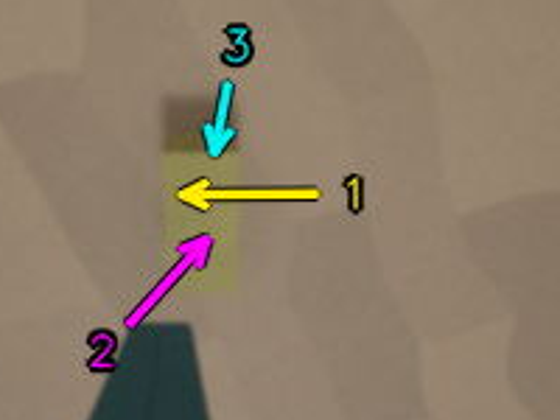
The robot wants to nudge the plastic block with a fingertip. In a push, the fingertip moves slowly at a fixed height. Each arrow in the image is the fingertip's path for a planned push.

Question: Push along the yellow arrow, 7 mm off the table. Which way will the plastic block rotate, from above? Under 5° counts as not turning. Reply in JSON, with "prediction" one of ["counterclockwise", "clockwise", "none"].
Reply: {"prediction": "counterclockwise"}
